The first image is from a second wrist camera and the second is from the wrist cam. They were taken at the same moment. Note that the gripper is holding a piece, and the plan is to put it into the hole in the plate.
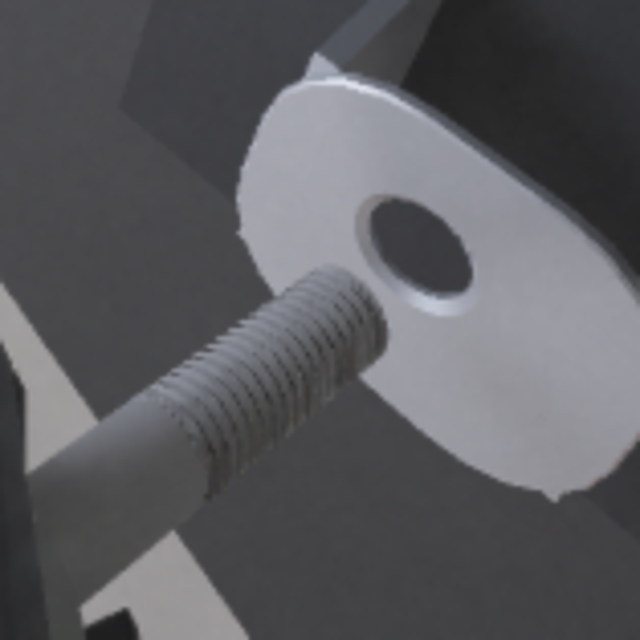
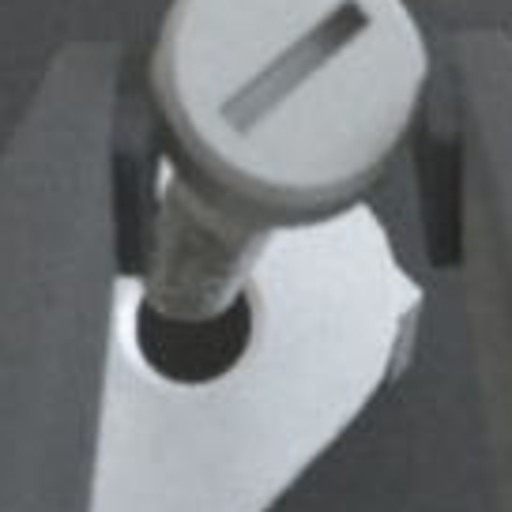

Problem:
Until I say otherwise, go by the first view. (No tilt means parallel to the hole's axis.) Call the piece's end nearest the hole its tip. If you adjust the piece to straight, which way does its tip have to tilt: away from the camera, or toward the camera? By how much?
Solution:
Toward the camera, 7 degrees
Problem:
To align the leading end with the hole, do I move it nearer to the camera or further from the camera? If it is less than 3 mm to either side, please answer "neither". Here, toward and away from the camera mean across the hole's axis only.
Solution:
neither
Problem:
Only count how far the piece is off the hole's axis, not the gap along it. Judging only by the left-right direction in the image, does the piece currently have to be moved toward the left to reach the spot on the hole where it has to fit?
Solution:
No
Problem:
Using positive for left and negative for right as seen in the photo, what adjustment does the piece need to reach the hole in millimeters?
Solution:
-1.5 mm
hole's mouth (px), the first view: (415, 254)
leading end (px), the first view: (347, 312)
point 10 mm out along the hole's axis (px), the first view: (365, 316)
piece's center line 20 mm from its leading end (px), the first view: (216, 413)
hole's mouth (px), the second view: (192, 320)
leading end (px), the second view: (188, 267)
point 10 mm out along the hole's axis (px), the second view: (187, 293)
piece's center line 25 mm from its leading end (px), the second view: (232, 184)
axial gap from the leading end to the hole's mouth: 9.8 mm
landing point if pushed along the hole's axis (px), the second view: (193, 295)
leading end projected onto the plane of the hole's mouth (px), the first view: (396, 253)
